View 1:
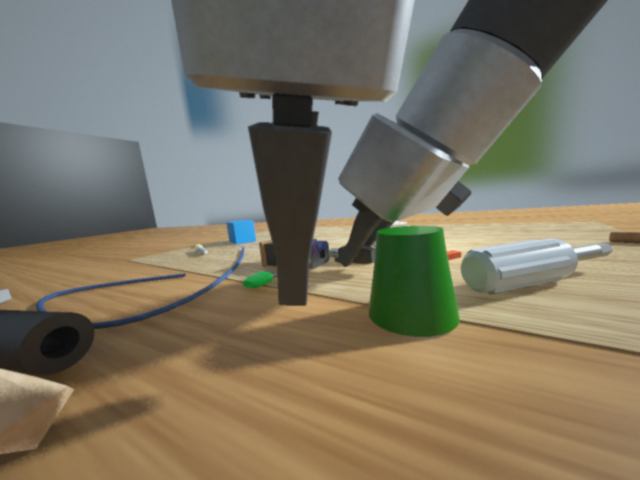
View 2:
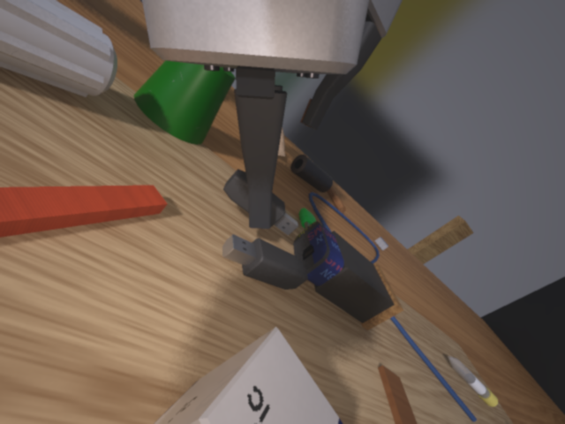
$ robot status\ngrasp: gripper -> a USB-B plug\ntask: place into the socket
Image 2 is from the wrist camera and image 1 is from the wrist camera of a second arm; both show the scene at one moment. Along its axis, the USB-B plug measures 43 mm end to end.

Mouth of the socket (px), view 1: (322, 254)
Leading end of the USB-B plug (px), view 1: (331, 252)
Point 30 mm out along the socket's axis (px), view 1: (348, 256)
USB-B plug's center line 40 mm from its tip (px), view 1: (370, 255)
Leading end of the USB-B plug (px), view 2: (292, 227)
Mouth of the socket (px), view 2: (307, 251)
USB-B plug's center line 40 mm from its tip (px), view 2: (236, 183)
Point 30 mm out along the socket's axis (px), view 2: (268, 222)
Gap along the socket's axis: 15.0 mm
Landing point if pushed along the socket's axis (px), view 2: (311, 241)
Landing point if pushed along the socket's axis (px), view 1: (318, 252)
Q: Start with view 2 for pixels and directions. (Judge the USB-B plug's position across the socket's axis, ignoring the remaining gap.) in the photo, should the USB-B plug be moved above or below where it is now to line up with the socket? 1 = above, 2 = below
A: 2
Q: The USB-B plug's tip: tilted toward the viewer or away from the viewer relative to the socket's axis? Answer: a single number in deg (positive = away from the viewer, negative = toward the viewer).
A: 0
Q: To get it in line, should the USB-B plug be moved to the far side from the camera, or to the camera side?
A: To the camera side, 3.8 mm.
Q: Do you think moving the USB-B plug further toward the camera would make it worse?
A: No
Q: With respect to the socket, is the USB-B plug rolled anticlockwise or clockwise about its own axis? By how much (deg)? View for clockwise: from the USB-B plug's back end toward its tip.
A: Hard to tell from this view: probably between 14° clockwise and 17° anticlockwise. I'd look again from closer, or from another side.
